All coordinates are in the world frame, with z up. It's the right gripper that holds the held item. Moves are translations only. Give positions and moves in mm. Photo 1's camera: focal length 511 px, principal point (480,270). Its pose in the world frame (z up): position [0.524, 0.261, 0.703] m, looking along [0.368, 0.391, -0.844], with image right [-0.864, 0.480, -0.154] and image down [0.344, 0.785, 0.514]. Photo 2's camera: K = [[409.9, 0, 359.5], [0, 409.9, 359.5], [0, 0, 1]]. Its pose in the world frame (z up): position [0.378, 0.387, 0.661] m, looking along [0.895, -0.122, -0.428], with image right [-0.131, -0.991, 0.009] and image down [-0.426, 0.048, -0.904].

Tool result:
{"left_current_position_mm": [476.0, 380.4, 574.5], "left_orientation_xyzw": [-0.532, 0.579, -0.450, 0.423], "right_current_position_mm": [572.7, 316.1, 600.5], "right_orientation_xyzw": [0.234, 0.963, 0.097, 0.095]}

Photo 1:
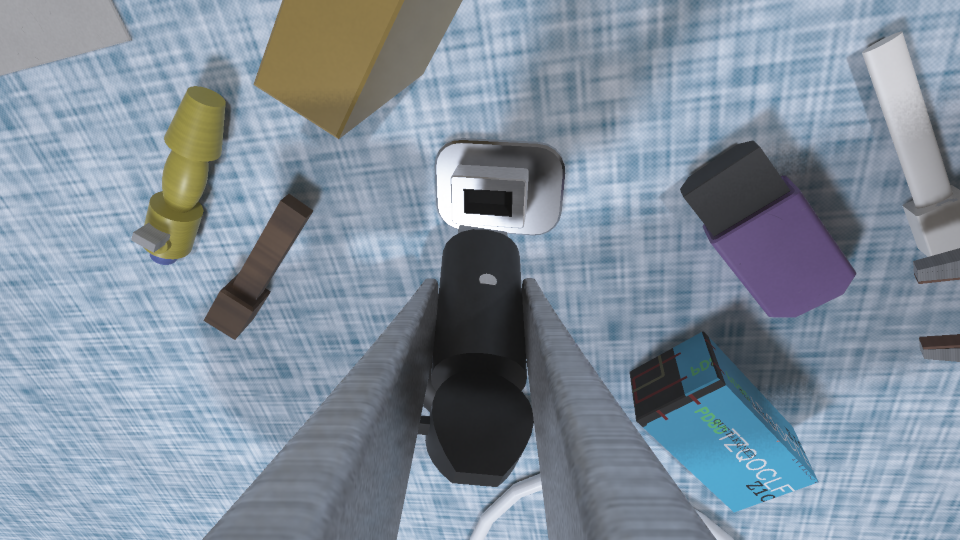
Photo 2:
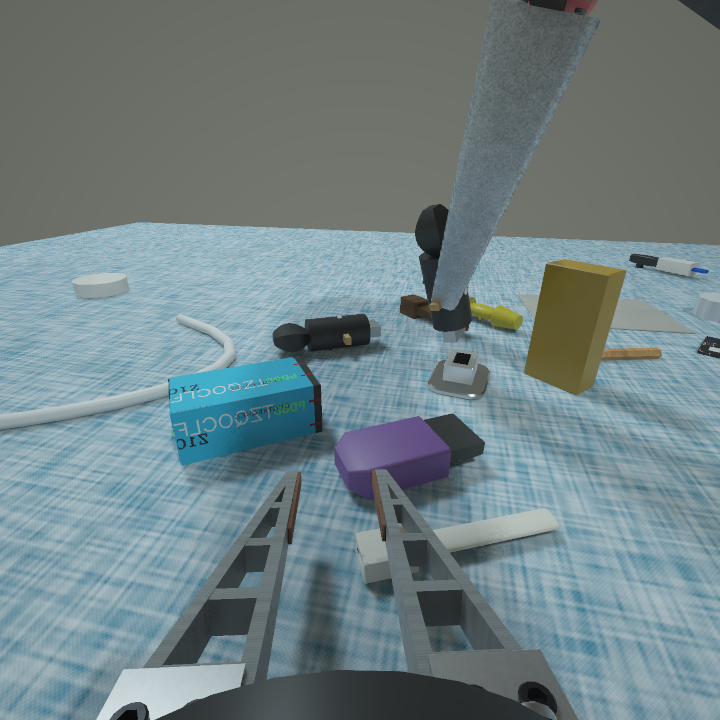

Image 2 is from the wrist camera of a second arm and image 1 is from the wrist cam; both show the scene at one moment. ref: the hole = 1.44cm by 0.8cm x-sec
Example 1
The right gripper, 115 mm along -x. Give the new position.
[457.7, 316.1, 600.5]
